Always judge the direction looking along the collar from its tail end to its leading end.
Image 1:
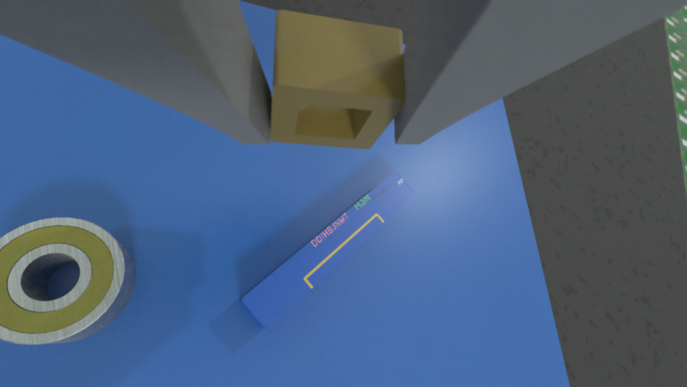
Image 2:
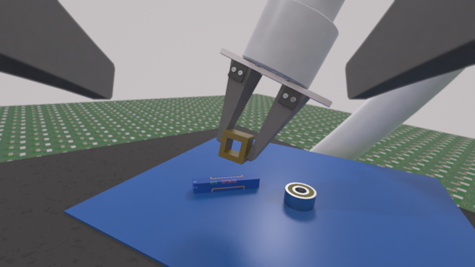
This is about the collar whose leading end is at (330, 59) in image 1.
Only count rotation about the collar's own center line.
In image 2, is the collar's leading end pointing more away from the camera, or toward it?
toward

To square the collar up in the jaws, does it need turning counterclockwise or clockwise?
counterclockwise

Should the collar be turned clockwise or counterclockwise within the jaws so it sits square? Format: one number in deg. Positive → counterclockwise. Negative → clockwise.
13
